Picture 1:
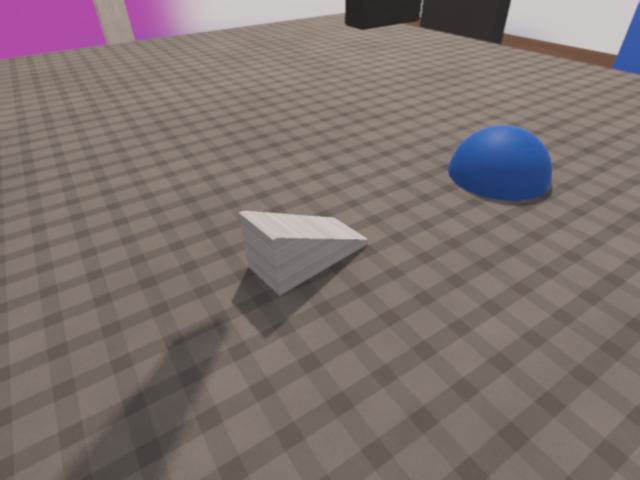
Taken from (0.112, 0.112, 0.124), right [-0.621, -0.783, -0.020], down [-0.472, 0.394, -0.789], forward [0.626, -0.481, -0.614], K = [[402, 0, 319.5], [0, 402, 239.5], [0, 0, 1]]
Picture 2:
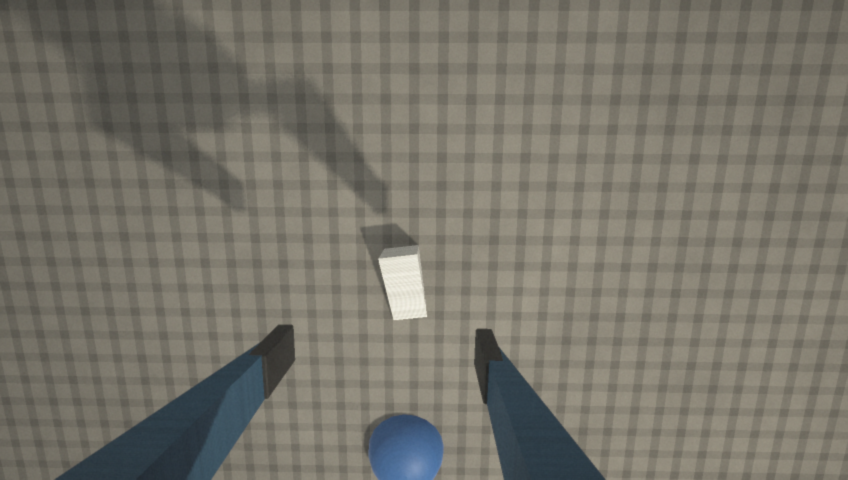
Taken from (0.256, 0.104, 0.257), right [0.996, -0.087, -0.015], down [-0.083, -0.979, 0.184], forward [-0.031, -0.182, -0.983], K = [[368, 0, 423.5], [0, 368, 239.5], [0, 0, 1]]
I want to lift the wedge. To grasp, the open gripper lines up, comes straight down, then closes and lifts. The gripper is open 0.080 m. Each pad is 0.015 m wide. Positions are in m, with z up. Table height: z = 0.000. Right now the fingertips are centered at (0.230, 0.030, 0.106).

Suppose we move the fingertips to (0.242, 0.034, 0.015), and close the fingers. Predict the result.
It's held firmly, and lifts cleanly.

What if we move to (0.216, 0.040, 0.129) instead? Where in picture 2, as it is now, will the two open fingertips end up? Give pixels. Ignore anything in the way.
(232, 350) and (443, 355)

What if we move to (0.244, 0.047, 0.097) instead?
(325, 297) and (500, 301)
